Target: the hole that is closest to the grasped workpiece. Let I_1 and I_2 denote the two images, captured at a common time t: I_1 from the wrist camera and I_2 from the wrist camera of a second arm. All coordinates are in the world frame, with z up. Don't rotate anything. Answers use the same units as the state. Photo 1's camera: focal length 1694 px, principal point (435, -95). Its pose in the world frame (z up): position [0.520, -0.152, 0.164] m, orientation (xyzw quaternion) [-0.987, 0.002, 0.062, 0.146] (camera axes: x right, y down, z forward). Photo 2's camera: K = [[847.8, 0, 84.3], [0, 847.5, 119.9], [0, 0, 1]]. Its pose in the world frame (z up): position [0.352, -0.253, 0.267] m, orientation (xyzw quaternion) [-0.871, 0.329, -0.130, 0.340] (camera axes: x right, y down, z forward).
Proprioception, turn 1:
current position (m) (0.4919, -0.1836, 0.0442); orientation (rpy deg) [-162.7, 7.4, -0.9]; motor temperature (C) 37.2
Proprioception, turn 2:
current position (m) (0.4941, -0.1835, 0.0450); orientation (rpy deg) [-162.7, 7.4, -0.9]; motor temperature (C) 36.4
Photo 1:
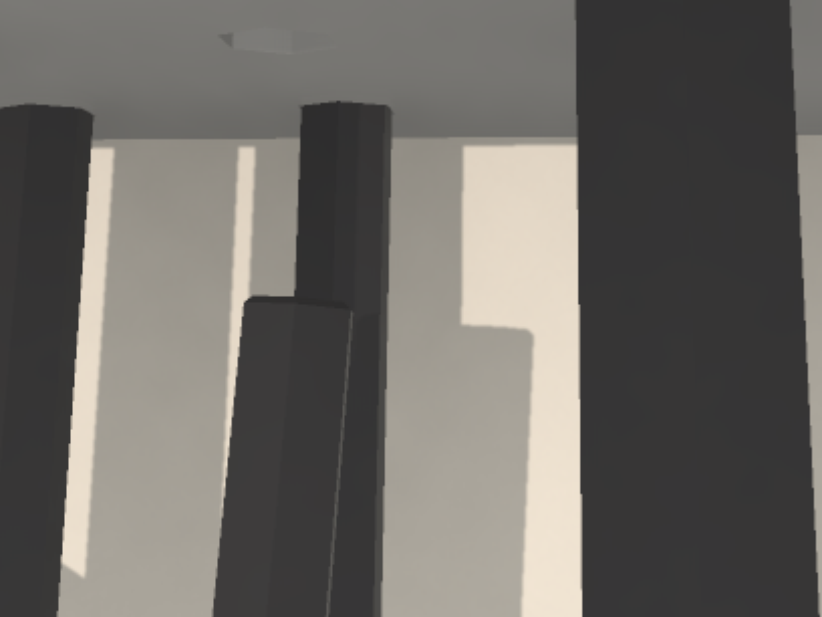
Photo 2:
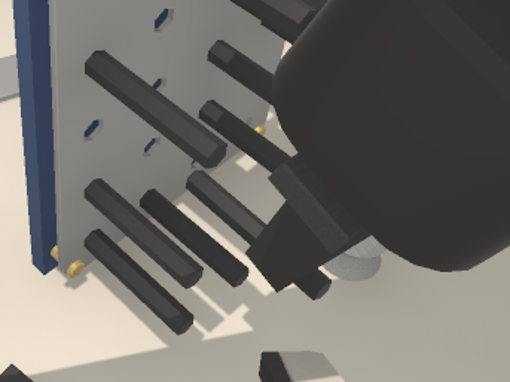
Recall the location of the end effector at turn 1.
(0.4919, -0.1836, 0.0442)
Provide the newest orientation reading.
[-162.7, 7.4, -0.9]
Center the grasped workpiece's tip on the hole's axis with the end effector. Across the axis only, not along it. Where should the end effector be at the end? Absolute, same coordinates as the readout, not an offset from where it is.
(0.4923, -0.1835, 0.0467)
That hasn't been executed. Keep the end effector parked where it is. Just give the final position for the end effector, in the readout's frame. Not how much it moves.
(0.4941, -0.1835, 0.0450)
